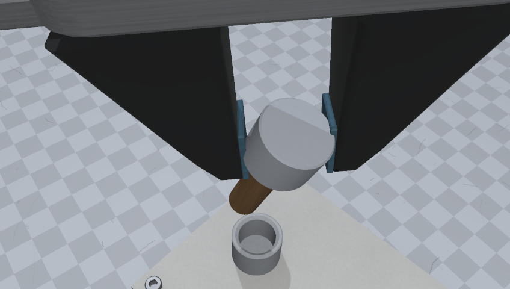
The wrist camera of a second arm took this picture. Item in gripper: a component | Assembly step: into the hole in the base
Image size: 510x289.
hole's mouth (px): (257, 234)
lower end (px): (243, 200)
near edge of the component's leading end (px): (242, 214)
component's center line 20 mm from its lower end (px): (263, 174)
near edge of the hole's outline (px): (256, 252)
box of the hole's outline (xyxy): [238, 218, 276, 252]
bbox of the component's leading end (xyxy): [228, 186, 257, 214]
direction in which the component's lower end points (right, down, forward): [-0.31, 0.47, 0.83]
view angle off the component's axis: 28°
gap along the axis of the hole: 13.6 mm
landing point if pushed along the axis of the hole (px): (243, 221)
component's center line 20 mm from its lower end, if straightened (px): (244, 162)
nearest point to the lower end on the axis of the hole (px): (258, 213)
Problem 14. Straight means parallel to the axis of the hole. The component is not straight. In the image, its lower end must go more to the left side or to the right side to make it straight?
right
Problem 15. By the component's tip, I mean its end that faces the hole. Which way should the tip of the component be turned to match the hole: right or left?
Right
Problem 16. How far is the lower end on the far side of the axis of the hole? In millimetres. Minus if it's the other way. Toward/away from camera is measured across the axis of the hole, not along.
4.8
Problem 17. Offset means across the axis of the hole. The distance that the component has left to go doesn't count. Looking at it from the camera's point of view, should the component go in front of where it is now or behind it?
front
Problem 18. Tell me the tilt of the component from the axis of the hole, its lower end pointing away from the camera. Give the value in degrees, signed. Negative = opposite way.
9
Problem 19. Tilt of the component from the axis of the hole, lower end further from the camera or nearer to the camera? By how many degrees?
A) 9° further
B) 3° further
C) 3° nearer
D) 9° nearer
A
